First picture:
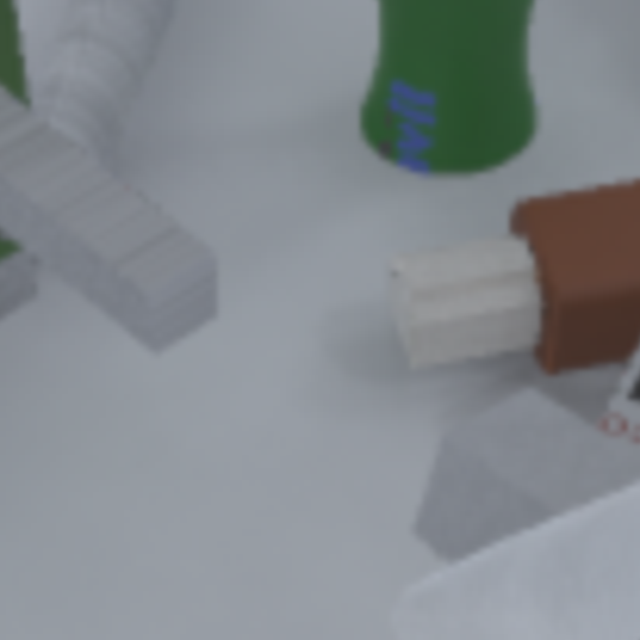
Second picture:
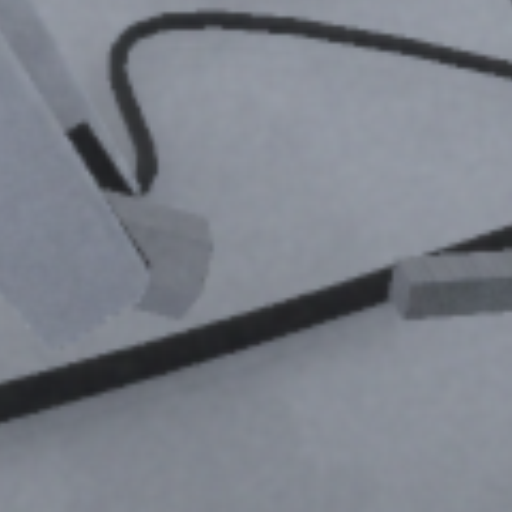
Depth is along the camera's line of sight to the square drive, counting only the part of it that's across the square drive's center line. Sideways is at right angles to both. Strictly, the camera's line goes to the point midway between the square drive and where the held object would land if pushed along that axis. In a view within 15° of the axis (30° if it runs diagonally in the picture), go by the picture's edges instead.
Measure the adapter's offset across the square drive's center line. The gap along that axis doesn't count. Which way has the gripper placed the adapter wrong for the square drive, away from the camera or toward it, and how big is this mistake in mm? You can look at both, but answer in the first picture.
Toward the camera, 4.6 mm.

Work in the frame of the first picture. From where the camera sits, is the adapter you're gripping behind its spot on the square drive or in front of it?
In front

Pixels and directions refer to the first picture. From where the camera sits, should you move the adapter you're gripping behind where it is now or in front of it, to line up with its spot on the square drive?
Behind

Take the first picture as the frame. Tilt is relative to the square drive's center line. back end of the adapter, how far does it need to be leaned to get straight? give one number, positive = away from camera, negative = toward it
+17°

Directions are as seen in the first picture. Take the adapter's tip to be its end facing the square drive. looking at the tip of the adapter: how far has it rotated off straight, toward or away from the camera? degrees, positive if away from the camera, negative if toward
+17°

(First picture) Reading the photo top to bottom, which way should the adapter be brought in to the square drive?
Toward the bottom

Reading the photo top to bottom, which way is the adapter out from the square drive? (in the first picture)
Toward the top

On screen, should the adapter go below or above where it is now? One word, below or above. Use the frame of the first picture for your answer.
below
